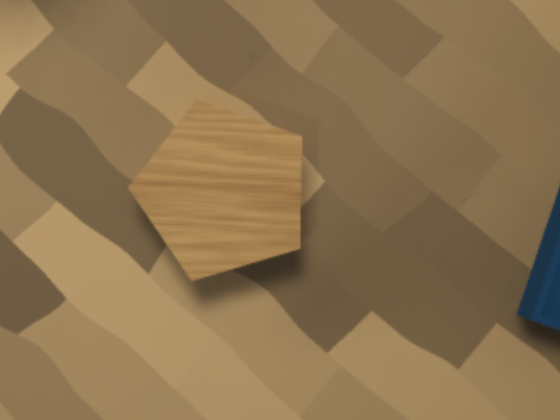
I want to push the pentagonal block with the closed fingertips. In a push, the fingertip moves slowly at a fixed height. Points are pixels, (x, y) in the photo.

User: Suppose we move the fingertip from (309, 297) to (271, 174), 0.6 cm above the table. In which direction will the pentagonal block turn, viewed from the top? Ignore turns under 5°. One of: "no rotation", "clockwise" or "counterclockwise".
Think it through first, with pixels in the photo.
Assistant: In the photo, it goes mostly up.
The center of mass is at (222, 190).
The push's line passes right of the center of mass.
Pushing up, right of the center of mass, turns it counterclockwise.
Answer: counterclockwise
